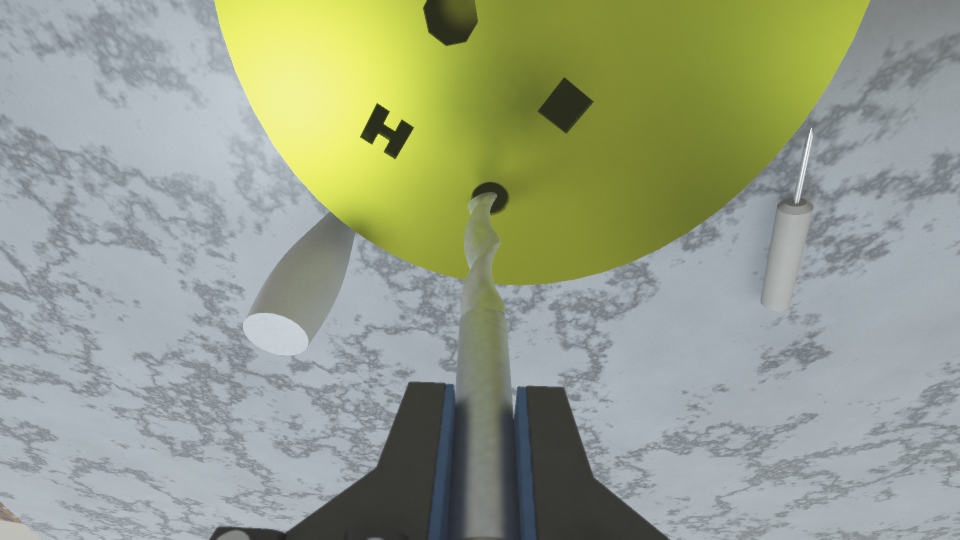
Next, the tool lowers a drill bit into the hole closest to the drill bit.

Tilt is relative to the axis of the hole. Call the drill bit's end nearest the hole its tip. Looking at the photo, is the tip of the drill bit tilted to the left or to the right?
To the left.
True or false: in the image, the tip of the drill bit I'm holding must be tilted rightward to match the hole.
True
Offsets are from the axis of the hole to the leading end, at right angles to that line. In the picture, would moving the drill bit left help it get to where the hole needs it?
No
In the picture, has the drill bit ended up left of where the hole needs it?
Yes
